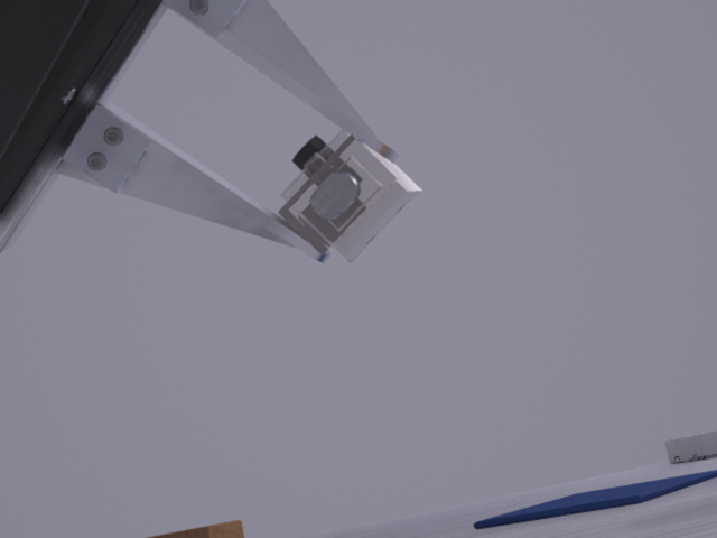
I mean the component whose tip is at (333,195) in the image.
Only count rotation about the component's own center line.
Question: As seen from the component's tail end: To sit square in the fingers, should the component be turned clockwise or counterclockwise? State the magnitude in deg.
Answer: 9° clockwise
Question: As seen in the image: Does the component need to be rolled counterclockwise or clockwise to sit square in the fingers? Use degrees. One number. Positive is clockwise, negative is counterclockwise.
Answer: -9
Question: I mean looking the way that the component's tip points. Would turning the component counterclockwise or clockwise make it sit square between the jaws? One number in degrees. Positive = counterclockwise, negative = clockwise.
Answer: -9
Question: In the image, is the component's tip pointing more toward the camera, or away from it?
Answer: Toward
